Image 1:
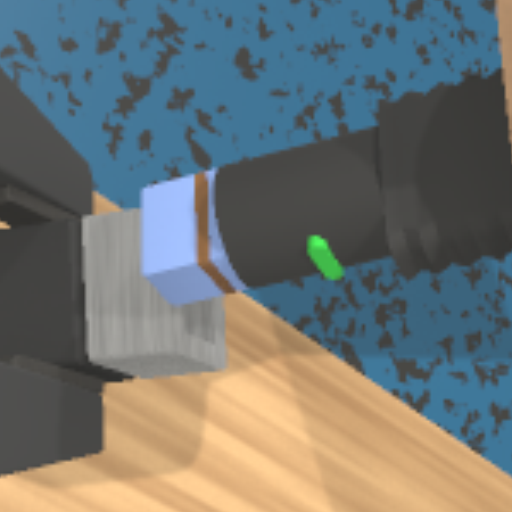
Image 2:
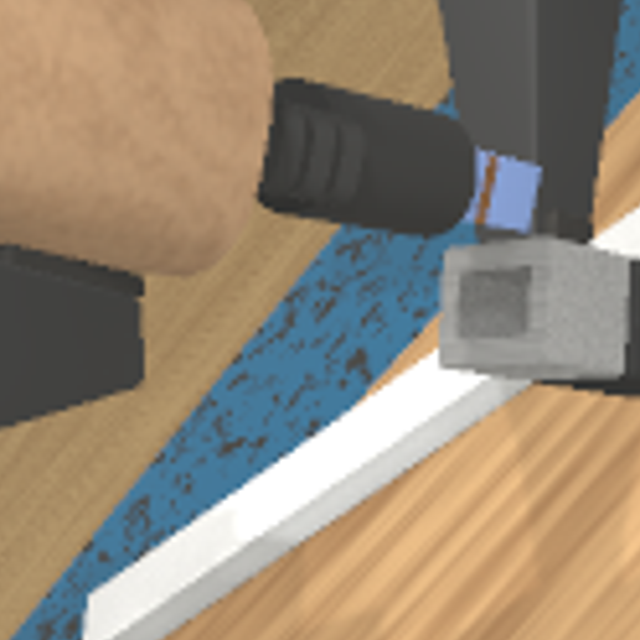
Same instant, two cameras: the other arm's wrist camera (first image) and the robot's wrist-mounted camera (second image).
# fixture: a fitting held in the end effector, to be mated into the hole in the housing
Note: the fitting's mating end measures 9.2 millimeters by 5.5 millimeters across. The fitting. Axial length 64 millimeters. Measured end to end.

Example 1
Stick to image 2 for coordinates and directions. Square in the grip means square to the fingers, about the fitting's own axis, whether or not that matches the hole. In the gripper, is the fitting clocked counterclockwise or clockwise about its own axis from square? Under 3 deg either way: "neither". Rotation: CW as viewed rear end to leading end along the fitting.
clockwise
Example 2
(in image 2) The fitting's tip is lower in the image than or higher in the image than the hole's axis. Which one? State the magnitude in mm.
higher, 9.6 mm
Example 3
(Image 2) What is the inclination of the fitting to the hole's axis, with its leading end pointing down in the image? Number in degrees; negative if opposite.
-2
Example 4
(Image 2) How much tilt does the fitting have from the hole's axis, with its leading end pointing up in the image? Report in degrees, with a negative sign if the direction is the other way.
2
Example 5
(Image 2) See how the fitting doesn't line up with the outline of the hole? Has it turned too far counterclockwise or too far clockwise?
clockwise
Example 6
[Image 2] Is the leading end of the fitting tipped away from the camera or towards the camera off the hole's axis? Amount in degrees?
away, 7 deg
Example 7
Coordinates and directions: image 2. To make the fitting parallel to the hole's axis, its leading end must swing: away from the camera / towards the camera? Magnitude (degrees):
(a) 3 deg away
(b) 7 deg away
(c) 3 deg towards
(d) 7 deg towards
d
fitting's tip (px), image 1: [156, 248]
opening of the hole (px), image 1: [197, 290]
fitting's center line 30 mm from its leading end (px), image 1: [468, 171]
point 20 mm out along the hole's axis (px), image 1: [385, 265]
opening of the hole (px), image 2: [492, 303]
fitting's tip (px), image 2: [498, 189]
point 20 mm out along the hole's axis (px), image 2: [296, 265]
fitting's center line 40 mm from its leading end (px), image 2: [96, 107]
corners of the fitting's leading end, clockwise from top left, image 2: [469, 148], [541, 168], [528, 230], [456, 208]
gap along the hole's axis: 1.2 mm
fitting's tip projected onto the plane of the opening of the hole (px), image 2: [509, 191]
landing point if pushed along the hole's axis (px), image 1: [144, 250]
